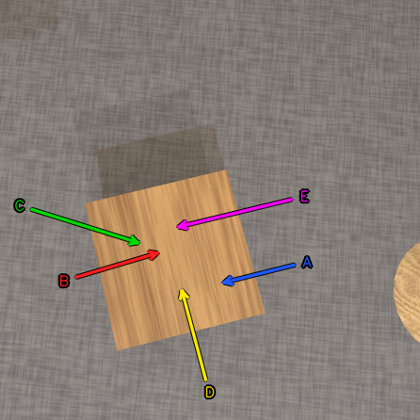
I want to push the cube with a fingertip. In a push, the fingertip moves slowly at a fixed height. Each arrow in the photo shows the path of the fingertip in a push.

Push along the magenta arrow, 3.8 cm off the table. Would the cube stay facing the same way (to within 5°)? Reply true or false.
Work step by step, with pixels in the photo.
The push goes from (291, 199) to (178, 226).
In the photo, it goes mostly left.
The center of mass is at (173, 261).
The push's line passes above the center of mass.
Pushing left, above the center of mass, turns it counterclockwise.
Answer: false
